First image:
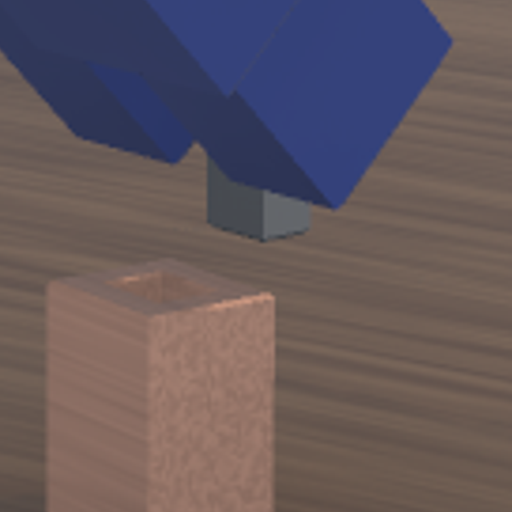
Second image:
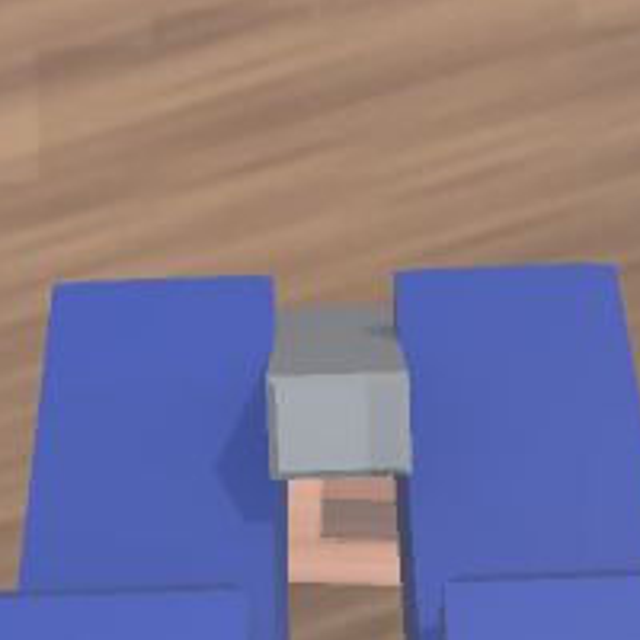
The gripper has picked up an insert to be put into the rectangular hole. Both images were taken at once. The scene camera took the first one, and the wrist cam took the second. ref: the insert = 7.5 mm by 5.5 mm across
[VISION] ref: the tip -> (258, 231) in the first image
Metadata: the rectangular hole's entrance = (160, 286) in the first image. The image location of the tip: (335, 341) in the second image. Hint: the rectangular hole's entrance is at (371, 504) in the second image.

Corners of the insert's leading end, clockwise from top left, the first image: (215, 228), (254, 220), (302, 234), (263, 242)

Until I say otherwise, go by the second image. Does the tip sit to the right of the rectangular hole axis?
No

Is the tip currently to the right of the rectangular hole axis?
No
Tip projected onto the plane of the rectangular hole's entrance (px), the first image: (258, 255)
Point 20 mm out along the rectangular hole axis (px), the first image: (161, 54)
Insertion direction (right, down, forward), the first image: [-0.02, 0.99, 0.15]

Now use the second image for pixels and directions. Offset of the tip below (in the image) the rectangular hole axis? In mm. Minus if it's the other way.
-13.0

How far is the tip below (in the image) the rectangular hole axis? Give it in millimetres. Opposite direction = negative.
-13.0
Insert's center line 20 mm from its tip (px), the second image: (337, 383)
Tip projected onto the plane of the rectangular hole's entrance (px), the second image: (335, 337)
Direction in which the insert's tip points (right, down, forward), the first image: [-0.02, 0.99, 0.15]
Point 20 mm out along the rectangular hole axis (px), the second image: (380, 578)
